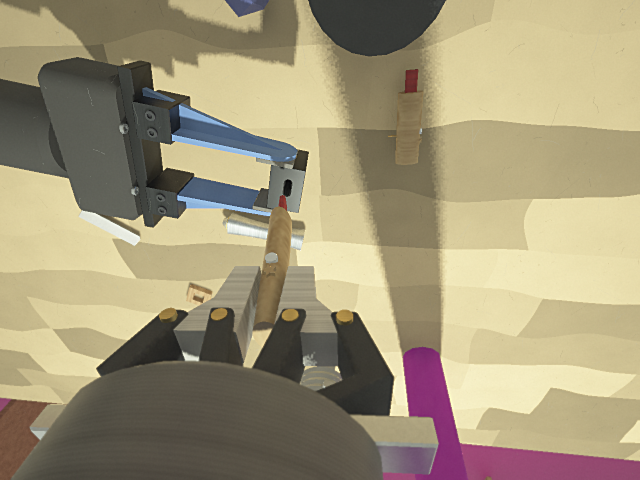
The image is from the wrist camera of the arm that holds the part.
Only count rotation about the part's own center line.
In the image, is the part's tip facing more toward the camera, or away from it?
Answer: away
